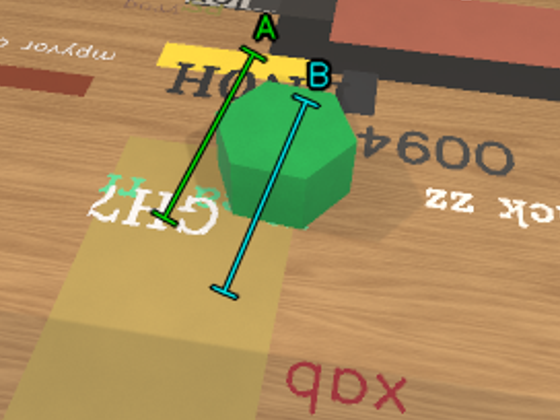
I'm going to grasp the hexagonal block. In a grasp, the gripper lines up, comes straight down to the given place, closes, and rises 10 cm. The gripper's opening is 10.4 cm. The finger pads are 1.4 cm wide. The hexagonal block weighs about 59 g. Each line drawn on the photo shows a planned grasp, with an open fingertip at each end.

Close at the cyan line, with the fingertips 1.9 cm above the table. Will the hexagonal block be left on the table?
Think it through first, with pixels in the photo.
Open fingertips: [224, 292] and [306, 101]
Way in: clear.
The fingers overlap it by 1.1 cm from their tips.
Width at the pads: 4.9 cm
Once gripped, the pads press on it head-on.
Weight: about 59 g
Center of mass: [283, 153], 0.1 cm horizontally from the middle of where it's gripped
The pads can hold that.
Answer: No
